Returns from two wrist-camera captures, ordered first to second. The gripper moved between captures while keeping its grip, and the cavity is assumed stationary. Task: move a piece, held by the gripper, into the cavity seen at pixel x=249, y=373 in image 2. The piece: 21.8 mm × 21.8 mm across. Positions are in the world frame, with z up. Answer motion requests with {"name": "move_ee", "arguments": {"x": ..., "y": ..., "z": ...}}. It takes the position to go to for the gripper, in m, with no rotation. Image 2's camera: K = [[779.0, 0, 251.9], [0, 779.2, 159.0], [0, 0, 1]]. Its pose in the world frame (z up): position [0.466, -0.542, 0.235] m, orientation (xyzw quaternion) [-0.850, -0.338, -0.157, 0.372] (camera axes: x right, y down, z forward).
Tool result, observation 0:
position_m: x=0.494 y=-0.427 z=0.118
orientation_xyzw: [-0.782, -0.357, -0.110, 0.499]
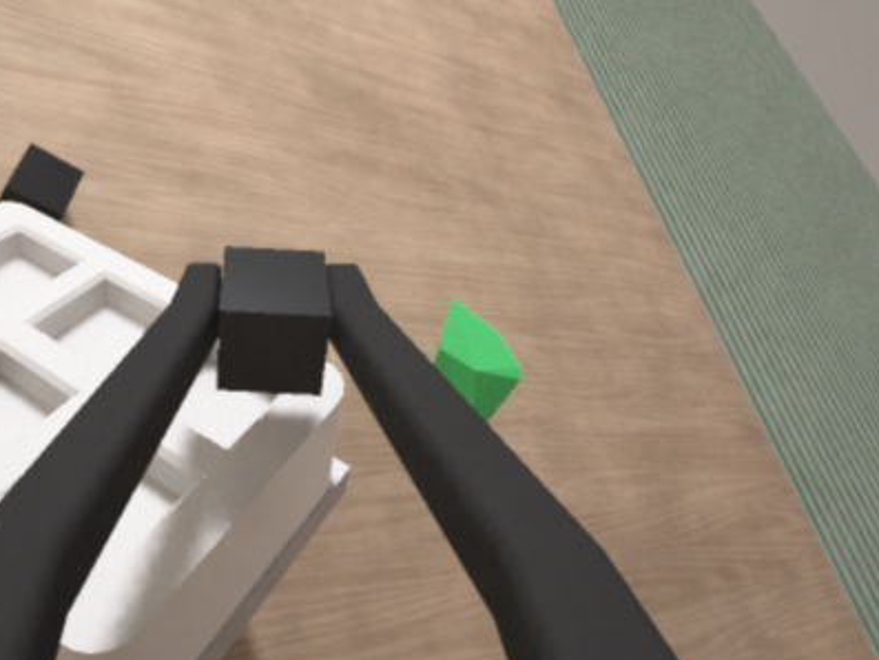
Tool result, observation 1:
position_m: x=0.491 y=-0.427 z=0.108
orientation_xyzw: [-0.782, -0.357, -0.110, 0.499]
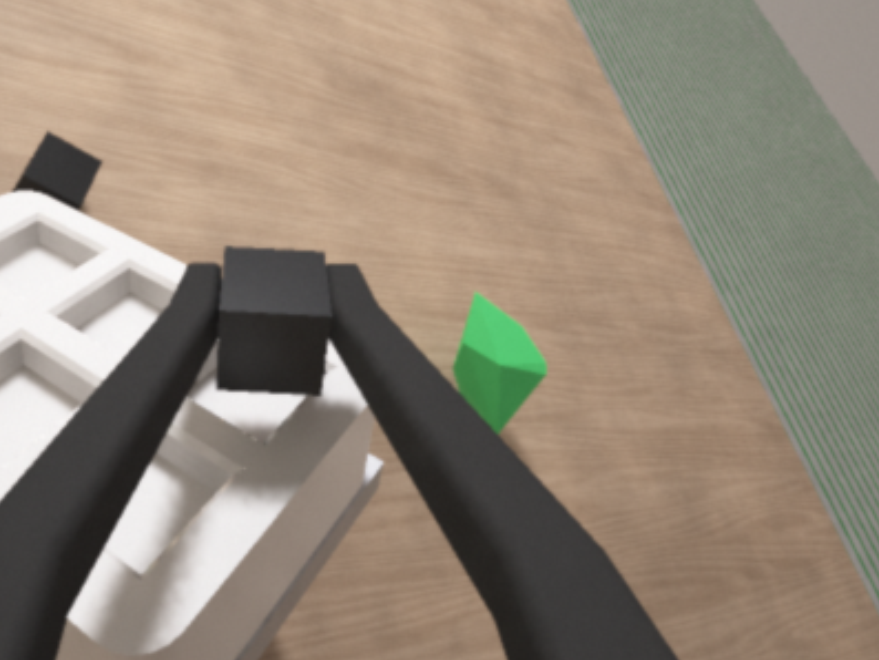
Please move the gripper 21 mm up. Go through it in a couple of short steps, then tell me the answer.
Now at x=0.491 y=-0.427 z=0.108
Move by x=0.000 y=0.000 z=0.021
x: 0.491 + 0.000 = 0.491
y: -0.427 + 0.000 = -0.427
z: 0.108 + 0.021 = 0.129
Final answer: {"name": "move_ee", "arguments": {"x": 0.491, "y": -0.427, "z": 0.129}}
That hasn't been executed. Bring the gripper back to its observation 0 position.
{"name": "move_ee", "arguments": {"x": 0.494, "y": -0.427, "z": 0.118}}
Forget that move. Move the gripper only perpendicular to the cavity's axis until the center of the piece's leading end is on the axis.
{"name": "move_ee", "arguments": {"x": 0.486, "y": -0.423, "z": 0.104}}
